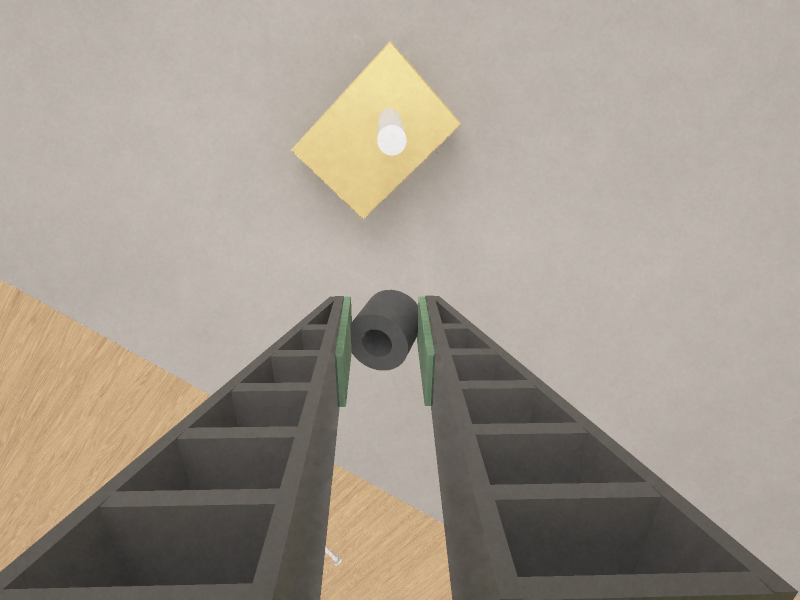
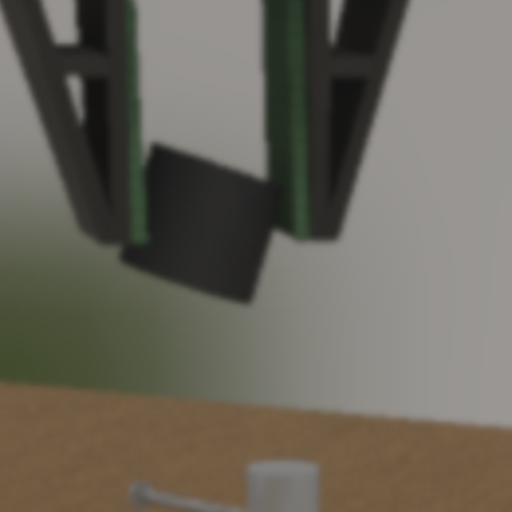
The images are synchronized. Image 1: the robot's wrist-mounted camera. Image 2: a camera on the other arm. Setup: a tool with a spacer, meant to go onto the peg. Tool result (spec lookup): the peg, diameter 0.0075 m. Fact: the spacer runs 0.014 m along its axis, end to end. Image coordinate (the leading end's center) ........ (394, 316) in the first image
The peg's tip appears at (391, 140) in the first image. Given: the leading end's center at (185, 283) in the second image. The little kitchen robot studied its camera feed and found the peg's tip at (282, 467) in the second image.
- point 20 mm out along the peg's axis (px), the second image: (277, 275)
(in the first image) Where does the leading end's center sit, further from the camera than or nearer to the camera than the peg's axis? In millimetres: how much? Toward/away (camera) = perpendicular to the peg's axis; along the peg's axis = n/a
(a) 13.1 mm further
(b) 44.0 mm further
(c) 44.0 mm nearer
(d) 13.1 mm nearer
b
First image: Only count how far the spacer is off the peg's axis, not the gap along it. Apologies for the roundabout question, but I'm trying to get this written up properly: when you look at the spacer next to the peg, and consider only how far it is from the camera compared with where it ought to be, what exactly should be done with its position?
Move it closer to the camera
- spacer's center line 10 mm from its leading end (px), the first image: (382, 334)
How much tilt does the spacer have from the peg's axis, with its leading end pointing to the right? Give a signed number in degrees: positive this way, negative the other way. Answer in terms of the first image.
+19
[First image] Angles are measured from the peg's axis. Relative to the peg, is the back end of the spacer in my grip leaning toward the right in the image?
No
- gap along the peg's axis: 13.2 mm
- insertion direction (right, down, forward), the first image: [-0.03, -0.45, 0.89]
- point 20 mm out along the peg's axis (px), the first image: (393, 154)
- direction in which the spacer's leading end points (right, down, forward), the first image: [0.29, -0.44, 0.85]
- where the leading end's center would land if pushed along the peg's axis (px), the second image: (189, 394)
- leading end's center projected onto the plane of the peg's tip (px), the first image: (393, 294)
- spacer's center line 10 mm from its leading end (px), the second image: (208, 200)
